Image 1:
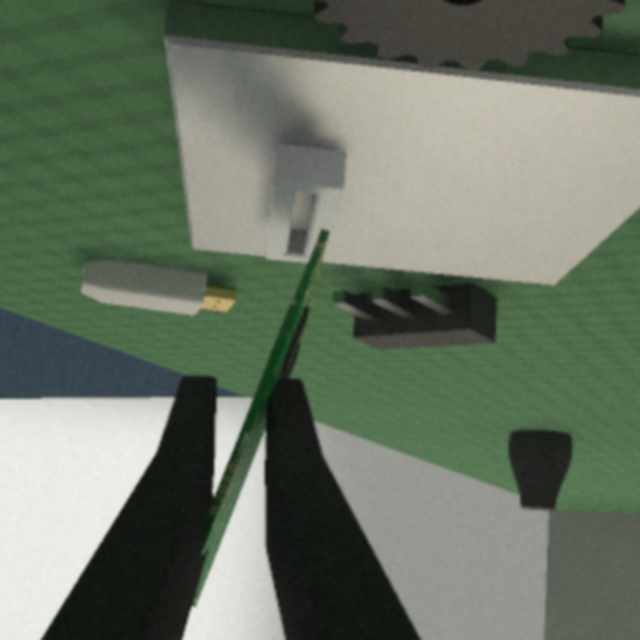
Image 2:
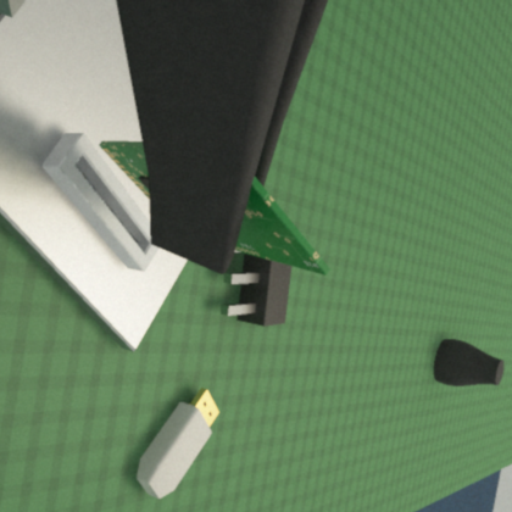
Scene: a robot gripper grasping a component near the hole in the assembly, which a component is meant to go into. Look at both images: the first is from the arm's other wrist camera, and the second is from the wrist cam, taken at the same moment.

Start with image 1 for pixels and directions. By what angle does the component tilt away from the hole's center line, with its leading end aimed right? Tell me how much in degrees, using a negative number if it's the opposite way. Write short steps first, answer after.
Leading end at [313, 281]
50 mm back along its center line: [219, 518]
If it were straight, that would be at [291, 548]
The difference has a component of 72.2 px left
At about 5.75 px/mm, that's 72.2 / 5.75 = 12.6 mm
Its back end leans asin(12.6 / 50) = 15° that way, so its leading end points right
Answer: 15
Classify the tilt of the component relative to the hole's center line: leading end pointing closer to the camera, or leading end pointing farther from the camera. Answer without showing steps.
farther
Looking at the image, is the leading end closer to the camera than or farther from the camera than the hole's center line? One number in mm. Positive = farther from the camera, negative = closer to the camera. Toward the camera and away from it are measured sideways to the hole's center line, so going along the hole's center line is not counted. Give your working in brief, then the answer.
Image 1: leading end at [313, 281], hole at [300, 227]
Image 2: leading end at [144, 190], hole at [116, 207]
Let g be the gap along the axis, d the offset away from image 1's camera, and s the offset to the right in image 1
s ≈ 3.3 mm
In image 1 it looks 9.8 mm out along the axis: 0.95 g + 0.32 d = 9.8
In image 2 it looks -5.2 mm across the axis (down is positive): 0.56 d - 0.83 s = -5.2
Solving: g = 11.8 mm, d = -4.4 mm
Answer: -4.4
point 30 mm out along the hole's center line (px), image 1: [287, 378]
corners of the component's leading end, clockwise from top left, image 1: [321, 227], [330, 230], [305, 327], [298, 324]
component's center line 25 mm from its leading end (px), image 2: [188, 197]
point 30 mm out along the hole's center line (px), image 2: [199, 215]
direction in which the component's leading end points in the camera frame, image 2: [-0.43, -0.20, 0.88]
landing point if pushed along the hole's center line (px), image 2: [113, 188]
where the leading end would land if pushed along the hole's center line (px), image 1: [318, 222]
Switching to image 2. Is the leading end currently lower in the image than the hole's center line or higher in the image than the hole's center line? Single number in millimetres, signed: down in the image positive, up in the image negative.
-5.2
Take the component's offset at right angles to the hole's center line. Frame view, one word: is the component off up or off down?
up
